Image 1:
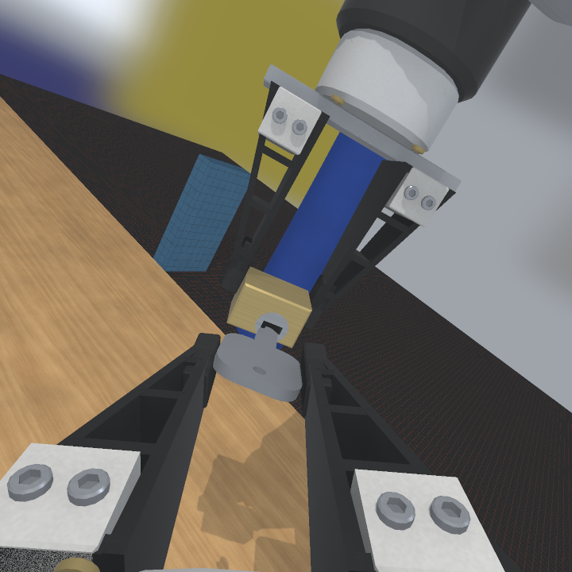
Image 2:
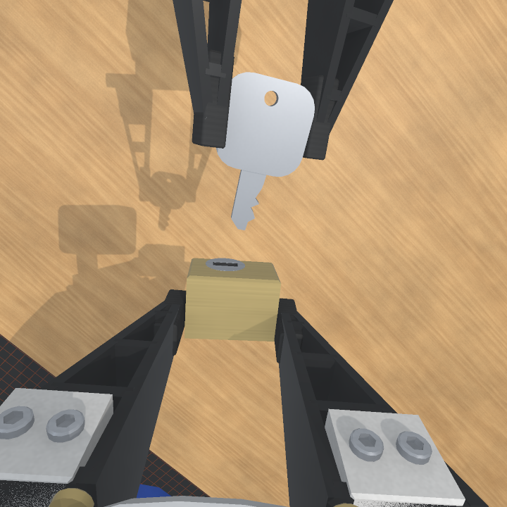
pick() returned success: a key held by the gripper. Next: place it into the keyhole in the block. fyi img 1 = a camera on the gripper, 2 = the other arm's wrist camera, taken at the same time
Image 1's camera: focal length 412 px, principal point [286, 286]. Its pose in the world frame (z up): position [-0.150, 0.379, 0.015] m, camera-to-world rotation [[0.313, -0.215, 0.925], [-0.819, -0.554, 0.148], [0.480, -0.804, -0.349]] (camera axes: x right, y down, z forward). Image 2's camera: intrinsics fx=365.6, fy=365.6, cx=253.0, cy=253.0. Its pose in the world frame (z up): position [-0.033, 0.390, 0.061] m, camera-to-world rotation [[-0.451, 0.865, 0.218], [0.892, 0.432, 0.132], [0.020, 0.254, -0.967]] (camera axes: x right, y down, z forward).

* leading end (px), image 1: [267, 330]
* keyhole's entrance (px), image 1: [271, 327]
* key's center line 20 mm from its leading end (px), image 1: [262, 350]
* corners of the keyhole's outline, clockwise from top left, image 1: [263, 320], [282, 327], [279, 334], [260, 327]
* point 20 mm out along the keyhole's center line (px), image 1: [271, 353]
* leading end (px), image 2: [241, 228]
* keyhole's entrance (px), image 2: [225, 264]
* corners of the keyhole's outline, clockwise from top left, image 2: [213, 262], [237, 263], [237, 266], [212, 265]
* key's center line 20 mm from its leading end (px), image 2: [254, 167]
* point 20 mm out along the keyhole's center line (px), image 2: [229, 207]
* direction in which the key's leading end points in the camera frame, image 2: [-0.22, 0.89, 0.39]
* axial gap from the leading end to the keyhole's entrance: 14.4 mm
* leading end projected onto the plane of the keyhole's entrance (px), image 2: [237, 270]
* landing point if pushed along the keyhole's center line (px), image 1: [267, 313]
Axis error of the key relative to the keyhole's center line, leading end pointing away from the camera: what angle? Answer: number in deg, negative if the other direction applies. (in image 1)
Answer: 10
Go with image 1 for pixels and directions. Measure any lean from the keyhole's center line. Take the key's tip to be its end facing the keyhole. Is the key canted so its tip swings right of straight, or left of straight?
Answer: Right
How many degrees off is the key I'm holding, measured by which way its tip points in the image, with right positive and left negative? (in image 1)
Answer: 4°
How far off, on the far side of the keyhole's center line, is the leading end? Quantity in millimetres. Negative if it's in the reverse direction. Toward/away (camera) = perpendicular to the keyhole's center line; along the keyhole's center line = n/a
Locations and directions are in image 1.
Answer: -6.4
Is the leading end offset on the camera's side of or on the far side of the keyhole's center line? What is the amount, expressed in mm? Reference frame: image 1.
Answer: 6.4 mm to the camera's side
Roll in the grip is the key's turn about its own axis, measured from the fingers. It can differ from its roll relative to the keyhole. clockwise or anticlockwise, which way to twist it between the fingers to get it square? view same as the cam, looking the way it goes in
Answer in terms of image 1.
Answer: anticlockwise
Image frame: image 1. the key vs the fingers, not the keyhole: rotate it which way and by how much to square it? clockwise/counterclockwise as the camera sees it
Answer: counterclockwise, 17°
